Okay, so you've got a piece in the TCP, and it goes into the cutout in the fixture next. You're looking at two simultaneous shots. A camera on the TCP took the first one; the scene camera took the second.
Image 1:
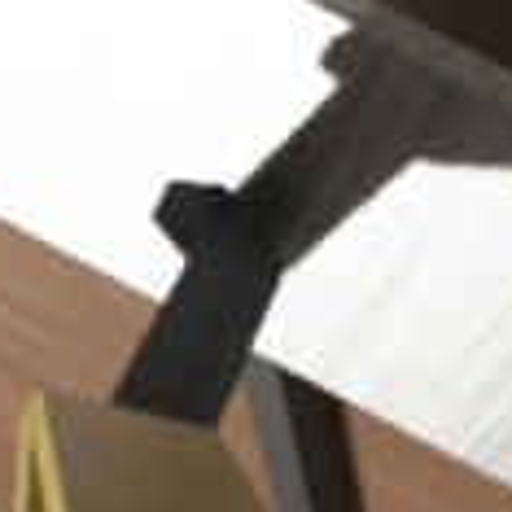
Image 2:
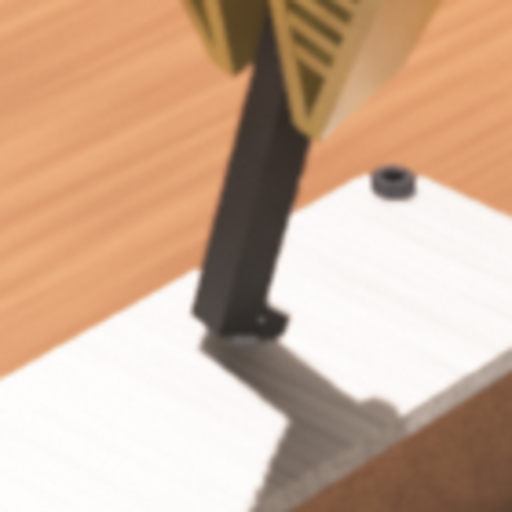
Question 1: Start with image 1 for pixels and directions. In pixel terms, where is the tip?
(235, 264)
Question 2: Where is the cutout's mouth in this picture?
(204, 222)
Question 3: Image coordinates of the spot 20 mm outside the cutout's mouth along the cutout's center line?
(112, 395)
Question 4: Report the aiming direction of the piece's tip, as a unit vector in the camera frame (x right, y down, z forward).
[0.36, -0.61, 0.70]
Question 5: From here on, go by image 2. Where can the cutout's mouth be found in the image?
(250, 320)
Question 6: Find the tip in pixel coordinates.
(226, 314)
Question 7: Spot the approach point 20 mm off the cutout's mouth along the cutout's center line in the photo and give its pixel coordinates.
(254, 153)
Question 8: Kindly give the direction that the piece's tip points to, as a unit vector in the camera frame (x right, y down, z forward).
[-0.22, 0.73, 0.65]
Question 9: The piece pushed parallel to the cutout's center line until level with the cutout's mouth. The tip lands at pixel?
(226, 334)
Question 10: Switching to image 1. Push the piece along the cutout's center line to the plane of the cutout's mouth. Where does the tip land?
(245, 244)
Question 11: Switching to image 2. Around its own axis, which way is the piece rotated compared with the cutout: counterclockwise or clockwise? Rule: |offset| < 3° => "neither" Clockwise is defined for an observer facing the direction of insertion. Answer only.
neither
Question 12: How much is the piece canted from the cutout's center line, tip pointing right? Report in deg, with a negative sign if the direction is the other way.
-10
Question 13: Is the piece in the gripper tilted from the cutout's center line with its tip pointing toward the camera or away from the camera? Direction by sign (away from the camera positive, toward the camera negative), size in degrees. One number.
+9
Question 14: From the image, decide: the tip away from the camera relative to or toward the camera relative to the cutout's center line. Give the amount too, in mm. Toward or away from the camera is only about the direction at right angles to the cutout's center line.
2.8 mm toward
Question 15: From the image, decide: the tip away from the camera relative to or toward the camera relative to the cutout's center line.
toward
